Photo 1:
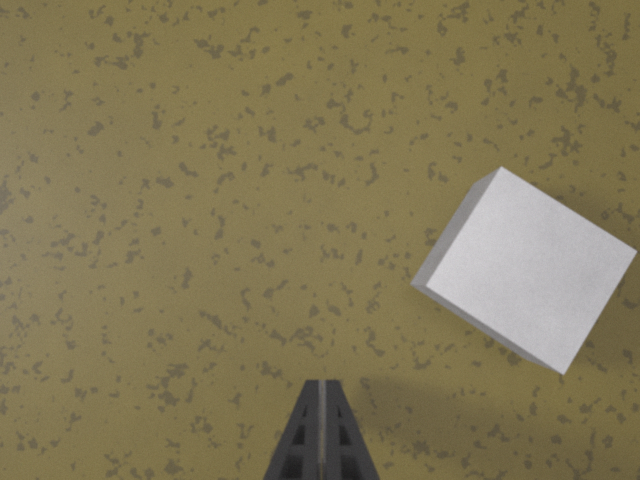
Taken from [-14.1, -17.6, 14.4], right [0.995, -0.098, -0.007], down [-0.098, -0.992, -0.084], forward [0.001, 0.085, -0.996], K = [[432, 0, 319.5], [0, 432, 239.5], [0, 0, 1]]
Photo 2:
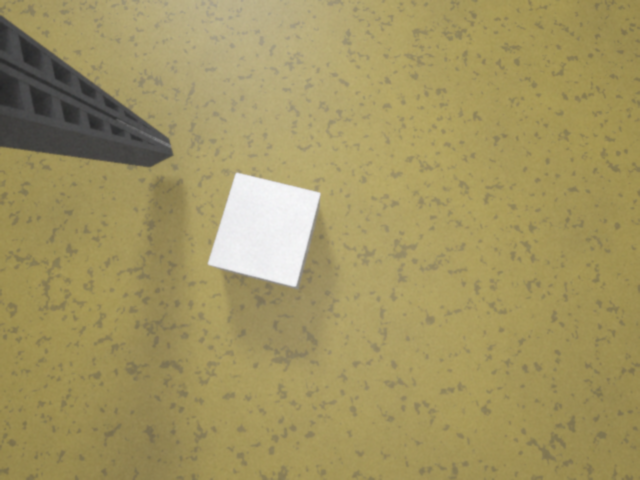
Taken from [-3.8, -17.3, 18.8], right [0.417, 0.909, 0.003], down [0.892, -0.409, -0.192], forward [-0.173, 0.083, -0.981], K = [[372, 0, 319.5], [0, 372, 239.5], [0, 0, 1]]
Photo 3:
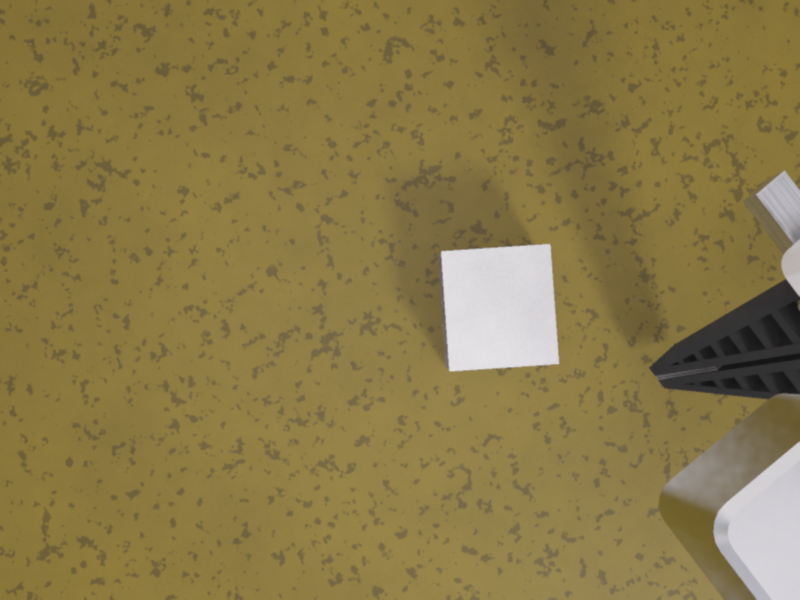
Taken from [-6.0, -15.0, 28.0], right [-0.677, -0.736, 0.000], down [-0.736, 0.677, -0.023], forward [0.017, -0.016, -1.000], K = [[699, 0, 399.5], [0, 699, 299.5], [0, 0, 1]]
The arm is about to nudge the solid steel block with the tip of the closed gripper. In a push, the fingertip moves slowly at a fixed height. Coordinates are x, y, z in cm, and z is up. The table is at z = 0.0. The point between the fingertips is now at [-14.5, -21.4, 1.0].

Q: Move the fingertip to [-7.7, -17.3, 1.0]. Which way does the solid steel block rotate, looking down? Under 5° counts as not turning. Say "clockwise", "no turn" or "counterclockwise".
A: clockwise

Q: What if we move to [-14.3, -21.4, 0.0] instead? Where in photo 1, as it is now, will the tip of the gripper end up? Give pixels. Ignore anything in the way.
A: [328, 393]
